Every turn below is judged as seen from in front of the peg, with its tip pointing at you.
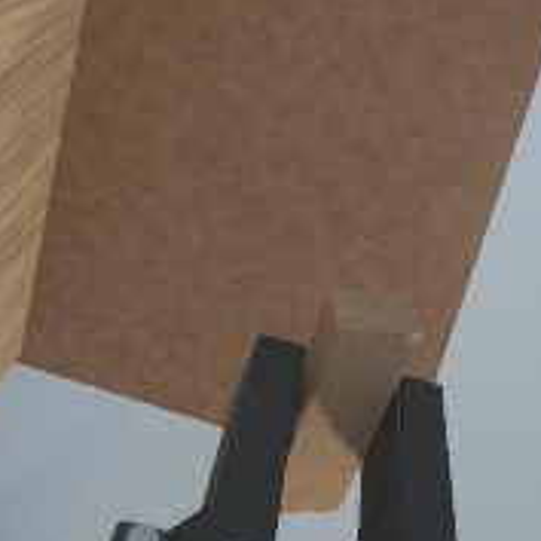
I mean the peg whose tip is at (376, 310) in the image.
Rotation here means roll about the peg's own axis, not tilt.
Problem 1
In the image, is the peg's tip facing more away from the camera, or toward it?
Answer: Toward
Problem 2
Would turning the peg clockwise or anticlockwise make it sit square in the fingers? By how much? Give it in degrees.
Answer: 17 degrees clockwise
